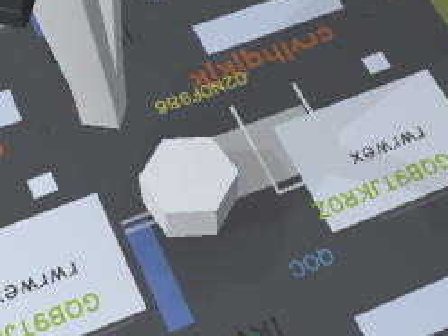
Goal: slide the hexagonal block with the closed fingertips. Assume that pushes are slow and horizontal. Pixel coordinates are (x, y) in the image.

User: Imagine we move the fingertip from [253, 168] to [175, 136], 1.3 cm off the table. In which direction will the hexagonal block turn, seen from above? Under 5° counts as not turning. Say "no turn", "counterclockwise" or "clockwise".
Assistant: counterclockwise
